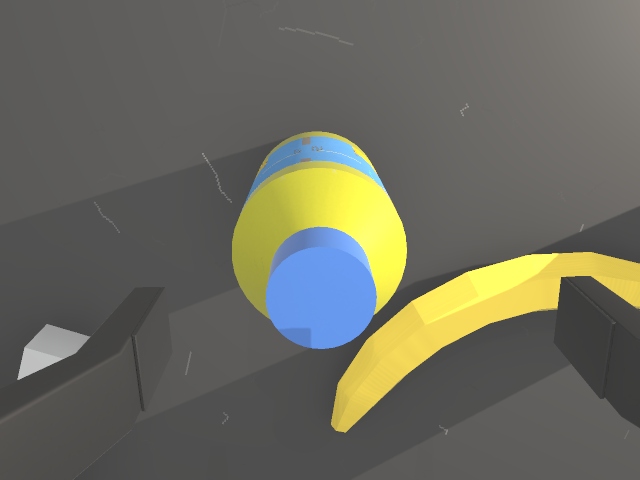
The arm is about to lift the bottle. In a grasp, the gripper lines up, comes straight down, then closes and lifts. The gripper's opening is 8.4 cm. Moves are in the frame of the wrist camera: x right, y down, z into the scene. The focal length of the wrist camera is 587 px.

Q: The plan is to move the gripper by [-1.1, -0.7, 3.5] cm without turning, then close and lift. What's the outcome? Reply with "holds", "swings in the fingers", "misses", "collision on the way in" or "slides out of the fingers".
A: holds

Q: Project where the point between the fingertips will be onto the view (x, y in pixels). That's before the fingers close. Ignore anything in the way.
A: [314, 275]

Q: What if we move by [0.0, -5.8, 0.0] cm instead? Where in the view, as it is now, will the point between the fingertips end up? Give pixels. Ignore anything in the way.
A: [363, 46]

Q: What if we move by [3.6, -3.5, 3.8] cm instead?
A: [482, 172]

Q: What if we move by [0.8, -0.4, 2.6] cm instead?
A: [388, 285]

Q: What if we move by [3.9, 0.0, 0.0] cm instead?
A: [541, 315]

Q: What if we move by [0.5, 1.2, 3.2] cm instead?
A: [371, 343]

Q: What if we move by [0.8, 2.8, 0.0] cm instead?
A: [398, 444]

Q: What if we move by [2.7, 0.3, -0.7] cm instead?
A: [498, 336]
